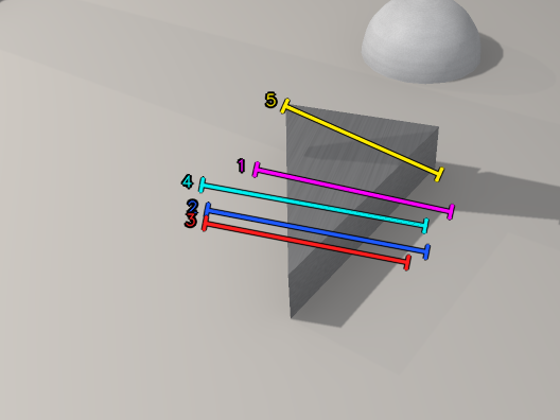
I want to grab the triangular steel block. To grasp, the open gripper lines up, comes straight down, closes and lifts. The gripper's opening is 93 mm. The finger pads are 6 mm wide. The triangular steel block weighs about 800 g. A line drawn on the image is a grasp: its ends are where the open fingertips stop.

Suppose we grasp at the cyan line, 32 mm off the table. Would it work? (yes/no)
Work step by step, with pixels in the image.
Open fingertips: [201, 184] and [425, 225]
Way in: clear.
Between the pads: nothing. They close 8 mm short of it.
Answer: no
